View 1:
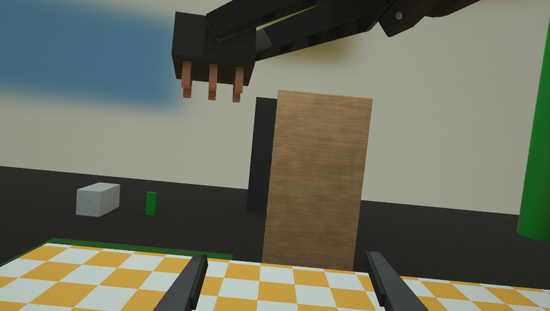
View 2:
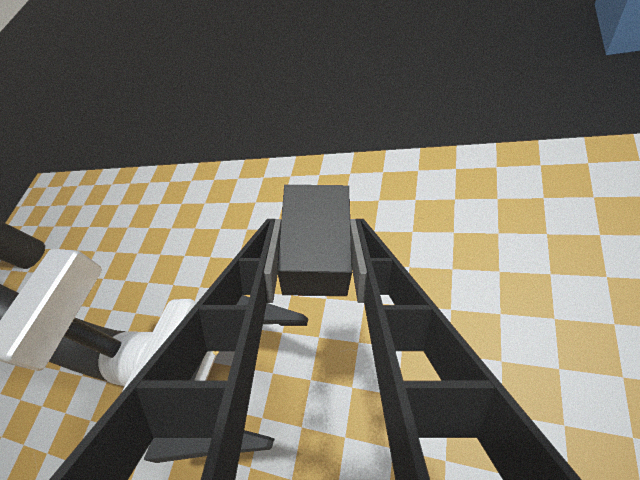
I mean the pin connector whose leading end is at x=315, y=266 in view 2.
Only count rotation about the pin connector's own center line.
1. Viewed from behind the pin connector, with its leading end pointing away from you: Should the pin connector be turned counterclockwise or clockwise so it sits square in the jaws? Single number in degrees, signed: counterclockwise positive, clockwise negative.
1

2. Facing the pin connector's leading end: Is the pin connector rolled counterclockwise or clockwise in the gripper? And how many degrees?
Counterclockwise, 1°
